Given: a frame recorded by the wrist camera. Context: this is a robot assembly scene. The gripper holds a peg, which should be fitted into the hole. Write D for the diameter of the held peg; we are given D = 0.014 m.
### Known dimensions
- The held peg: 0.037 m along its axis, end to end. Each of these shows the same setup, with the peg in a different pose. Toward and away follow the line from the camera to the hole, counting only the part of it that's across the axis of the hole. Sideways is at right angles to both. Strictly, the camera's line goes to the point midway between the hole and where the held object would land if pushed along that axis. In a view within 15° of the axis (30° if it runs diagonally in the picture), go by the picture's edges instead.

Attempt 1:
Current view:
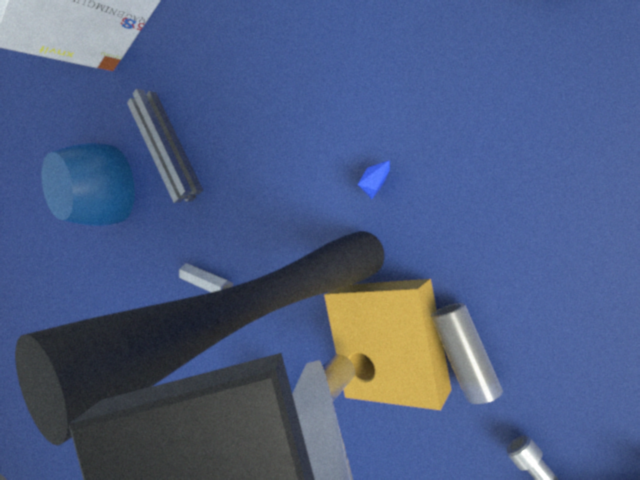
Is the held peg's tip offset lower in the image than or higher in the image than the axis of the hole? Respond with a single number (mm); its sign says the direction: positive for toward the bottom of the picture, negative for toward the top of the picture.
-5.9
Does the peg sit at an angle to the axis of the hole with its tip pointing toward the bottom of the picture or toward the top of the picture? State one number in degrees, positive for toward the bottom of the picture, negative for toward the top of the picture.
-3
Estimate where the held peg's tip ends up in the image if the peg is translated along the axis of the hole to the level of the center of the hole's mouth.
(353, 357)
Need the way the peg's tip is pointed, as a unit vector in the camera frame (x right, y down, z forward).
[0.51, -0.19, 0.84]
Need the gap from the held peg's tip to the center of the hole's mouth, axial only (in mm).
11.7 mm

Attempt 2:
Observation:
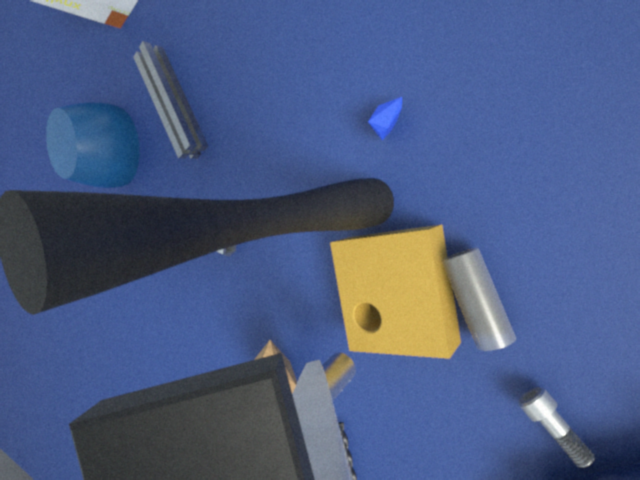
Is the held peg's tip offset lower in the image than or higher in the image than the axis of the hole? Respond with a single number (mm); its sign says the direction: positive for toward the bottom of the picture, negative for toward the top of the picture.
10.8
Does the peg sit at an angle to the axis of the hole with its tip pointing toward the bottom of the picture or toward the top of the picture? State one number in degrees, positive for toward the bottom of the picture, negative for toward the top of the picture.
-6
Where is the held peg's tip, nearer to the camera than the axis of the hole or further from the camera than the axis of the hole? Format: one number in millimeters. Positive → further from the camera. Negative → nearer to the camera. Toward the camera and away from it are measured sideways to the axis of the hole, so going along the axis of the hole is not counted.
19.9
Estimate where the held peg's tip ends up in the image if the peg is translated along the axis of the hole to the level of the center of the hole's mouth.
(354, 356)
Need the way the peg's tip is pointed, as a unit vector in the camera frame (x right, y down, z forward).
[0.54, -0.26, 0.80]
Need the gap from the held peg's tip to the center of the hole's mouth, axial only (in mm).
11.0 mm

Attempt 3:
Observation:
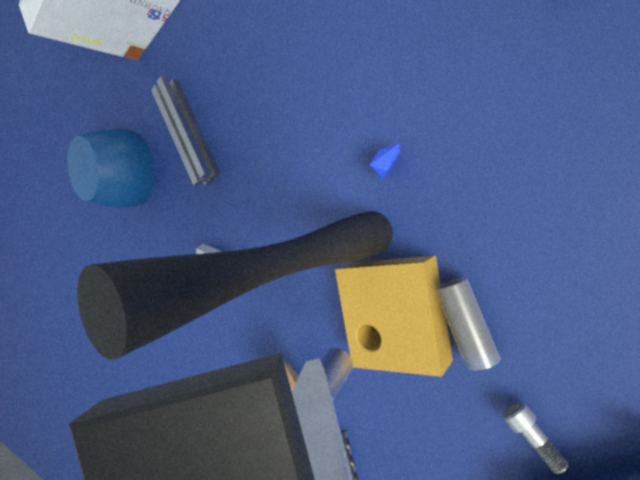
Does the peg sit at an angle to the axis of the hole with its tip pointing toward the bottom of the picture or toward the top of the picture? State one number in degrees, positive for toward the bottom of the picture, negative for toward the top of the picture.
-13
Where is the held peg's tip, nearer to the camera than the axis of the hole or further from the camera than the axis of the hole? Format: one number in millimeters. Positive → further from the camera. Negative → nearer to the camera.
1.7
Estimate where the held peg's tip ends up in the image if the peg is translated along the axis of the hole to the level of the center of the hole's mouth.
(366, 339)
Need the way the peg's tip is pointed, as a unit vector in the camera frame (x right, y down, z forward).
[0.46, -0.37, 0.81]
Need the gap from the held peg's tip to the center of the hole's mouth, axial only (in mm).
26.9 mm

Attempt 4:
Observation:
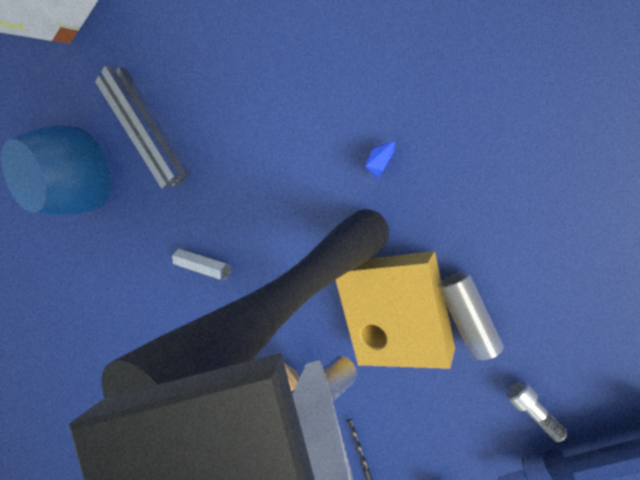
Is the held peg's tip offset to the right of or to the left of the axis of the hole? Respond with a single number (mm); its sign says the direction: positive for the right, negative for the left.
-3.2
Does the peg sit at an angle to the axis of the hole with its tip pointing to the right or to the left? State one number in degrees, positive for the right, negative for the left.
10
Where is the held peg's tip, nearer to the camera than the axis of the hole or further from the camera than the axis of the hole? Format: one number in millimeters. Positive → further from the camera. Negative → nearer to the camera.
4.2
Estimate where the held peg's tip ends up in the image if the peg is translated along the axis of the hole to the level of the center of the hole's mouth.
(364, 338)
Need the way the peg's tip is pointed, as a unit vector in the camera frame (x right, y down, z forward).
[0.57, -0.15, 0.81]
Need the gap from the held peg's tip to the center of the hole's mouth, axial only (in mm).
29.0 mm

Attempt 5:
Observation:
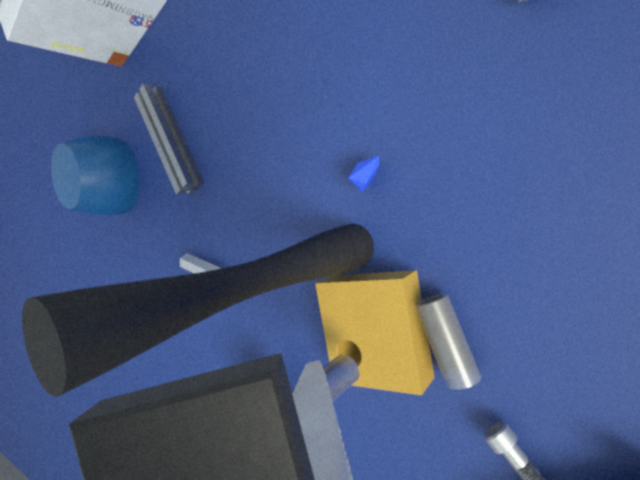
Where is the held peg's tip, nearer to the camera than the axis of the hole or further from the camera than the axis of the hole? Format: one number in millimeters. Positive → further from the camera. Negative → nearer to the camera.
-8.4
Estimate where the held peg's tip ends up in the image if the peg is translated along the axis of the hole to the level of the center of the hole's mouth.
(364, 353)
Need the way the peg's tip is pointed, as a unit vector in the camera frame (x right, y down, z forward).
[0.68, -0.27, 0.68]
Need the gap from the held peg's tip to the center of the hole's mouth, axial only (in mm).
16.8 mm

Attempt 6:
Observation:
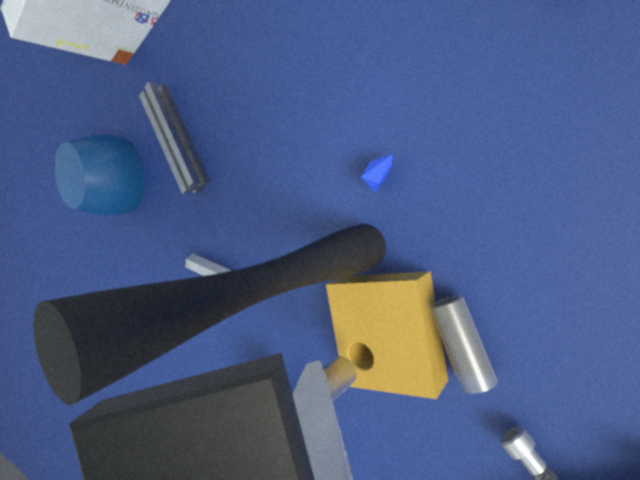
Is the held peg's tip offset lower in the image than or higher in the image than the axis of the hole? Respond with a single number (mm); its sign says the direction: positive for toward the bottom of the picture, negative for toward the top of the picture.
0.0
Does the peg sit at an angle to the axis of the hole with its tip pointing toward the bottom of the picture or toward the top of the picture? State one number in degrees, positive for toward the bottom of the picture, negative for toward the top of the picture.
0
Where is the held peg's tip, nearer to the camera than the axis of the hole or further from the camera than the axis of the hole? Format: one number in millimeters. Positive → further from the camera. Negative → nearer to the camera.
0.0
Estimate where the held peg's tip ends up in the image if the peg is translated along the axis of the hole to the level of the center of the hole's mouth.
(360, 356)
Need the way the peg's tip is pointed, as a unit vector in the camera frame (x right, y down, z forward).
[0.57, -0.15, 0.81]
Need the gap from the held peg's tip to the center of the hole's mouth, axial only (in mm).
16.2 mm

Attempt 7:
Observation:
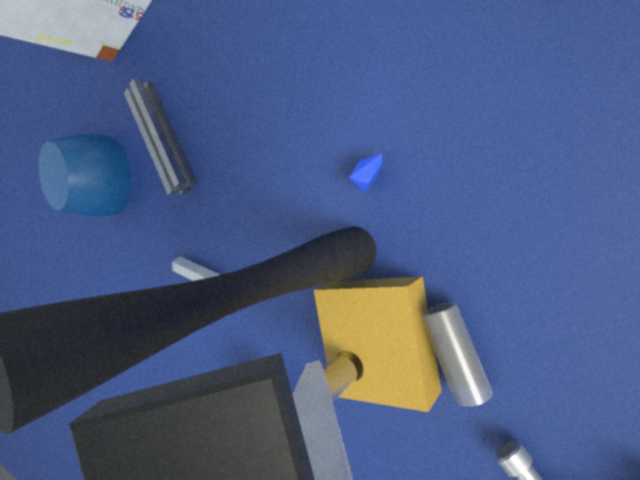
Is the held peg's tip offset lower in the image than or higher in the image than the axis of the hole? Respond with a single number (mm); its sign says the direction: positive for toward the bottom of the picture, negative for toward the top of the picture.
0.0
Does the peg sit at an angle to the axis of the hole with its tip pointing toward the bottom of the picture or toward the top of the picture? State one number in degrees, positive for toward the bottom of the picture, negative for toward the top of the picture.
0
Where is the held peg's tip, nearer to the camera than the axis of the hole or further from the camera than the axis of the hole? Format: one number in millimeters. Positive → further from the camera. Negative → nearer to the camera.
0.0
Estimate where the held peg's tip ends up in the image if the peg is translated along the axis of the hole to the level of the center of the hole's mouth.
(349, 365)
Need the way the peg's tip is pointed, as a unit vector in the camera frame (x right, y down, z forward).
[0.57, -0.15, 0.81]
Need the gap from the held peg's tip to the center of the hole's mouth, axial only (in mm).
5.1 mm

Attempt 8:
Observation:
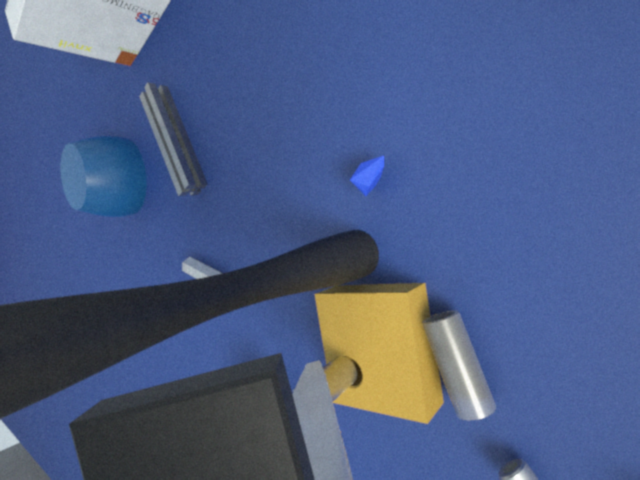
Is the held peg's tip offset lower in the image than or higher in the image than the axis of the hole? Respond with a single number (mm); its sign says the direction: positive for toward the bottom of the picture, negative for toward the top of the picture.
-2.0
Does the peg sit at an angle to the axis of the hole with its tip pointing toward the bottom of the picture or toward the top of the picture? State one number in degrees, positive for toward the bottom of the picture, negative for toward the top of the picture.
-3
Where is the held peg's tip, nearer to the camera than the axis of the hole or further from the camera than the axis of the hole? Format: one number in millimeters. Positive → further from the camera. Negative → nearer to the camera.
0.6
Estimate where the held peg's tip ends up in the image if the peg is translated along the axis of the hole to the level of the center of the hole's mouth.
(345, 369)
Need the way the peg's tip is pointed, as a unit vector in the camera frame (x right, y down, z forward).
[0.57, -0.15, 0.81]
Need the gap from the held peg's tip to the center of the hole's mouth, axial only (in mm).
1.5 mm
